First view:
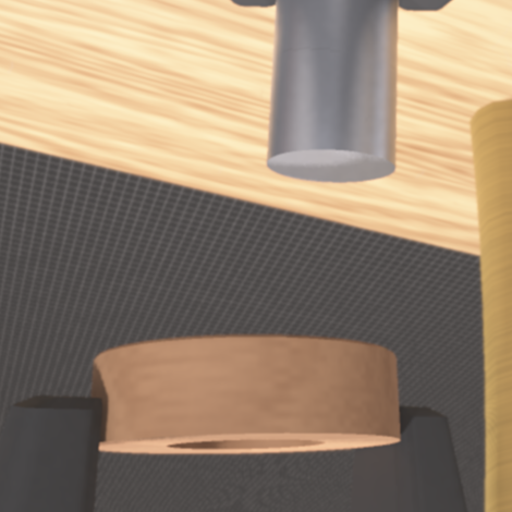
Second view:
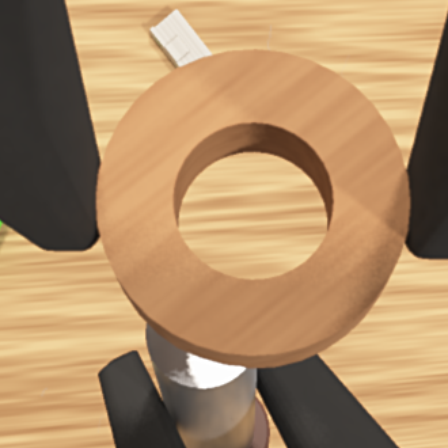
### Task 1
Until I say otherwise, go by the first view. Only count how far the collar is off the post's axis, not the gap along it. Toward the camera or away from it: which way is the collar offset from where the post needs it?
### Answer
Away
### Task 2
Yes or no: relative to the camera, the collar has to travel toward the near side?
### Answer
Yes
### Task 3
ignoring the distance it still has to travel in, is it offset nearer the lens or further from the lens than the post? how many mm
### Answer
further from the lens, 2.6 mm
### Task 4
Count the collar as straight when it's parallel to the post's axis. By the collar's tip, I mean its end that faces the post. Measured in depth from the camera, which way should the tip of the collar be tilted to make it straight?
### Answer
Toward the camera
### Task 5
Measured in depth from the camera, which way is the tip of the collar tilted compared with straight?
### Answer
Away from the camera
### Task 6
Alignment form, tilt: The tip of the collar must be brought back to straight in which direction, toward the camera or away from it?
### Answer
The tip must be brought back 6.5° toward the camera.
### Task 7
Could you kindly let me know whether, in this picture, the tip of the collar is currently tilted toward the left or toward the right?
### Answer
The tip is tilted toward the left.
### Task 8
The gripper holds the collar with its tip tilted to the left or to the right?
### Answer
The tip is tilted to the left.
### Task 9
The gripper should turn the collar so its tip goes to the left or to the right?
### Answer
So the tip goes to the right.
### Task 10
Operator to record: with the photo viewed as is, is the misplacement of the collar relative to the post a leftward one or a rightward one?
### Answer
Leftward
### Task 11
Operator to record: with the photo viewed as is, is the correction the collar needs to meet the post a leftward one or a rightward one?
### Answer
Rightward
